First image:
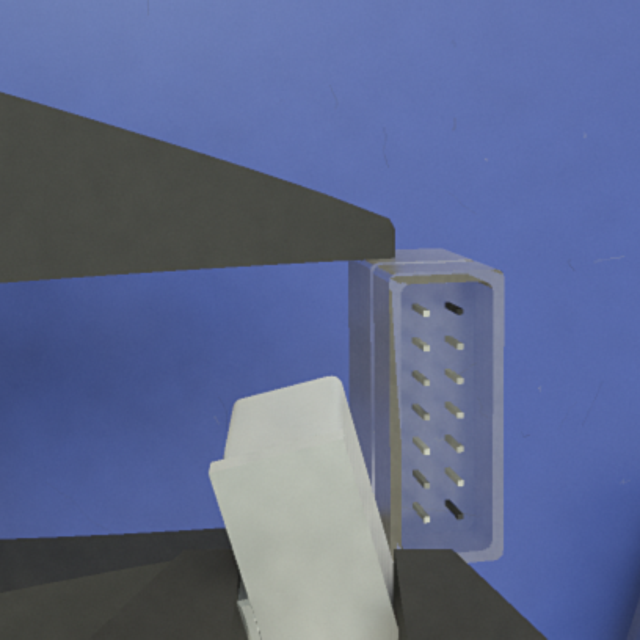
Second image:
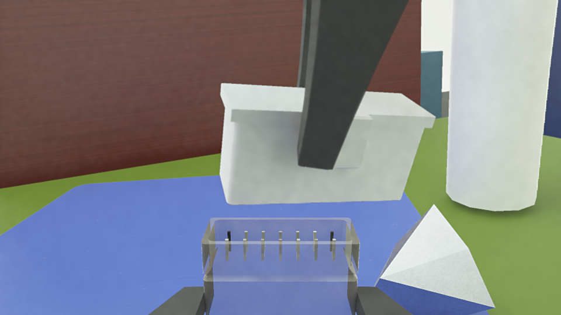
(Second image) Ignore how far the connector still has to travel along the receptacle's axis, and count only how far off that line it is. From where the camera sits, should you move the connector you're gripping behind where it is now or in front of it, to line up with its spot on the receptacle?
Behind
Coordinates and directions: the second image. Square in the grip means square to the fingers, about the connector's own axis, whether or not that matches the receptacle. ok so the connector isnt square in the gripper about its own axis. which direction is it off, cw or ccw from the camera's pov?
ccw
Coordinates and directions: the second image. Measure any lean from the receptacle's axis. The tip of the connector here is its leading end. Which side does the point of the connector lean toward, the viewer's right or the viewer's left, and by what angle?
The viewer's left, 8°
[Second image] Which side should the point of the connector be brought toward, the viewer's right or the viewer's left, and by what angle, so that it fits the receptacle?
The viewer's right, 8°
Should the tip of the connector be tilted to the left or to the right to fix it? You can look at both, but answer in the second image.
The tip should be tilted to the right.
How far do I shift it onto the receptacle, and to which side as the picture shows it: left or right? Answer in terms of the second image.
6.2 mm to the left
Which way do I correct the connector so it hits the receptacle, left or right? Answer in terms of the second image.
left
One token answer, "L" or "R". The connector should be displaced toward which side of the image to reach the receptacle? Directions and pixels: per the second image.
L
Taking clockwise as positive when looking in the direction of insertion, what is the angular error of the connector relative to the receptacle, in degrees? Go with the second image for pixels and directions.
-15°
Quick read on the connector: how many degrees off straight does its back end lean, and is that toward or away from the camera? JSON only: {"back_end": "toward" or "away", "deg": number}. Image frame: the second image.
{"back_end": "toward", "deg": 11}
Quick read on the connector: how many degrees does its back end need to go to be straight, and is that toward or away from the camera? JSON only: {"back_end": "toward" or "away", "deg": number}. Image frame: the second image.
{"back_end": "away", "deg": 11}
